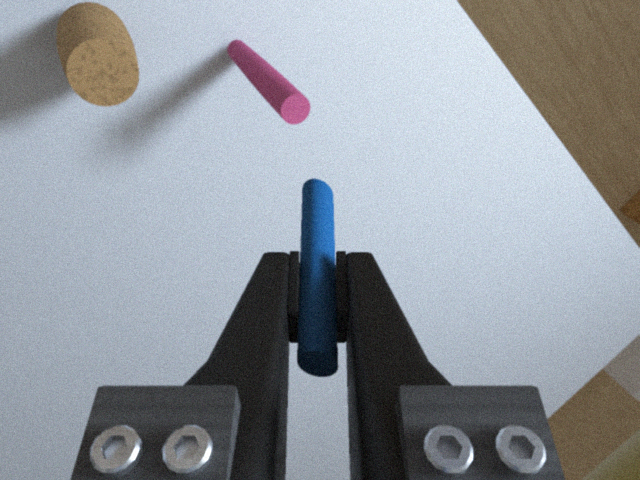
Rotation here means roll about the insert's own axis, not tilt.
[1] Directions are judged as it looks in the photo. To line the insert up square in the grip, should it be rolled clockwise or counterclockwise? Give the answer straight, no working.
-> Clockwise
